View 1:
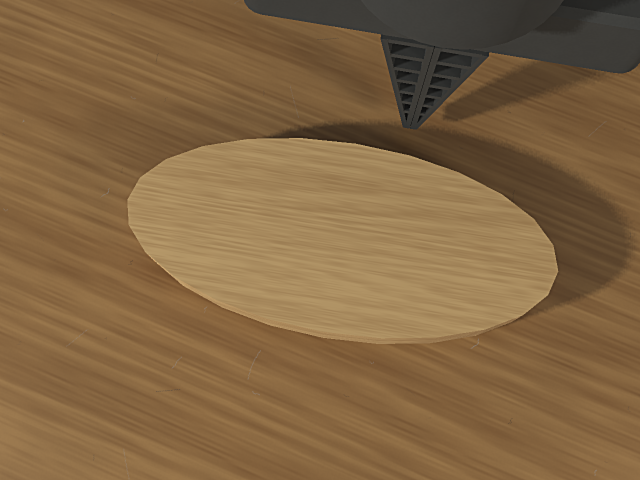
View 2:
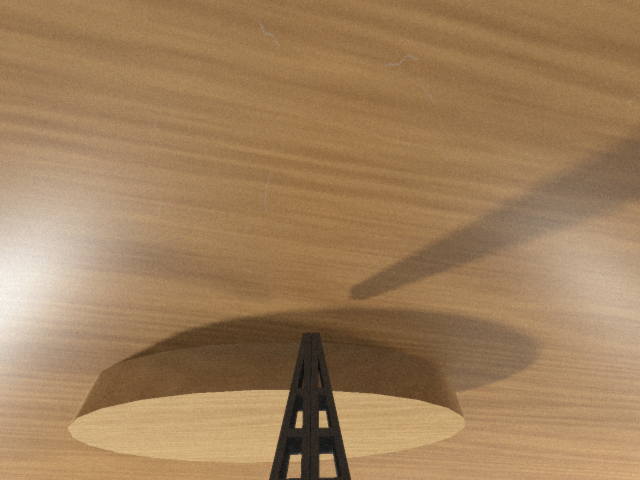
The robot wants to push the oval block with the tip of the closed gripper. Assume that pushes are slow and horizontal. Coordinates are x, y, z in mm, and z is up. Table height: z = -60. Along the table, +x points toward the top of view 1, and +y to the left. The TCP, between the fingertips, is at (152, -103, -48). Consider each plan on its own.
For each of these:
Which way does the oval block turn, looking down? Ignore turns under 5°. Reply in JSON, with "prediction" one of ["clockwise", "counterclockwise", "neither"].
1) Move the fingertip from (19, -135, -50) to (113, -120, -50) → {"prediction": "counterclockwise"}
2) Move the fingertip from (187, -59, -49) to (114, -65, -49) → {"prediction": "neither"}
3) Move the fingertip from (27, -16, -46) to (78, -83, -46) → {"prediction": "counterclockwise"}
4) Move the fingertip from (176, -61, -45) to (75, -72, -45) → {"prediction": "neither"}
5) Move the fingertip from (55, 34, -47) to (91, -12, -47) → {"prediction": "clockwise"}
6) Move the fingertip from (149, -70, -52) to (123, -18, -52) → {"prediction": "counterclockwise"}
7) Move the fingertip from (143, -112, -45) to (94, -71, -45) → {"prediction": "neither"}
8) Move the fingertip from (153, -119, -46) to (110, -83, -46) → {"prediction": "neither"}
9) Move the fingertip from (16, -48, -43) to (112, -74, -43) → {"prediction": "neither"}
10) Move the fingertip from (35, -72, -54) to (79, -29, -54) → {"prediction": "clockwise"}
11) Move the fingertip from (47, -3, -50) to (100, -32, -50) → {"prediction": "clockwise"}
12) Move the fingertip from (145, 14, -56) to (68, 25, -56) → {"prediction": "counterclockwise"}
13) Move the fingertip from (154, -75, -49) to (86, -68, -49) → {"prediction": "neither"}
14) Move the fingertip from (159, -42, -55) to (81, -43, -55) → {"prediction": "counterclockwise"}
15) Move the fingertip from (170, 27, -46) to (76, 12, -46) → {"prediction": "counterclockwise"}
